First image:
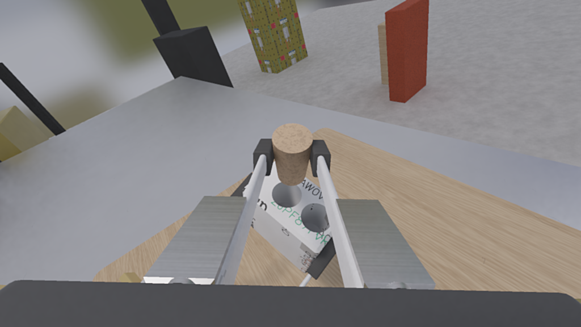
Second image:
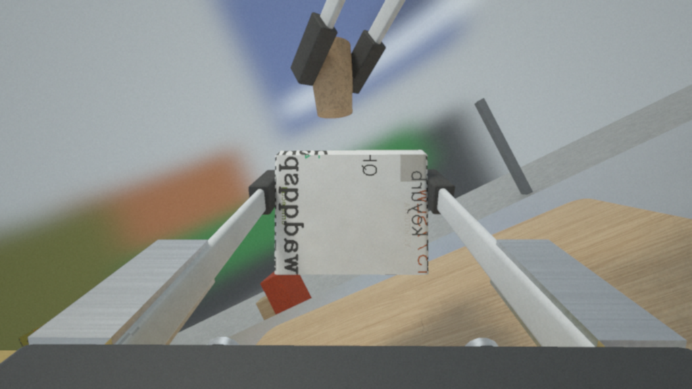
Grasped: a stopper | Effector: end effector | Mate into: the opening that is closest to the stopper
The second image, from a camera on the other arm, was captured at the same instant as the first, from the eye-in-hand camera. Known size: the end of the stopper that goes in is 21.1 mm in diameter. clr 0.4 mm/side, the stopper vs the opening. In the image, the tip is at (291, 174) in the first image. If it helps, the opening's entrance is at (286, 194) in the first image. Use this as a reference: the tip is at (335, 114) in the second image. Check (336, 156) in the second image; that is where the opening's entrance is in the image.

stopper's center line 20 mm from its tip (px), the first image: (291, 154)
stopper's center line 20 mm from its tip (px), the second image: (331, 75)
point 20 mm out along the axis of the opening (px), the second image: (336, 117)
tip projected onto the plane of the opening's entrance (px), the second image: (335, 157)
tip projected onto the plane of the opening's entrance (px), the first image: (288, 191)
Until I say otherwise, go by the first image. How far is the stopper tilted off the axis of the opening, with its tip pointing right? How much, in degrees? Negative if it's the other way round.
+5.2
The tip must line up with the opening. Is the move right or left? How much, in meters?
left, 0.0008 m
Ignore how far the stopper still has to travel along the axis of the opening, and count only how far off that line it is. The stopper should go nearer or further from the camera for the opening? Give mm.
Nearer, 2.6 mm.
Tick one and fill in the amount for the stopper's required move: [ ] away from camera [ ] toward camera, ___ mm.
Toward camera, 2.6 mm
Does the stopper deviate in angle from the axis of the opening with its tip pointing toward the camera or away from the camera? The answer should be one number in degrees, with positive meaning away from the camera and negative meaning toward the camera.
-0.6
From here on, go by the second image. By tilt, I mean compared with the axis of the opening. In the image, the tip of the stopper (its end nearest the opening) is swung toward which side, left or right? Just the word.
right
